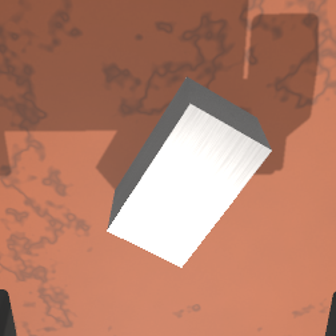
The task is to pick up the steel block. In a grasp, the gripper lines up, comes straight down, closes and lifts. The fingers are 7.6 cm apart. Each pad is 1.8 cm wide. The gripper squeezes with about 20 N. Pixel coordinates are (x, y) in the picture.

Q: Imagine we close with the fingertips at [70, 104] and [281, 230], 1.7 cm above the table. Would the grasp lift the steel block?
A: Yes.
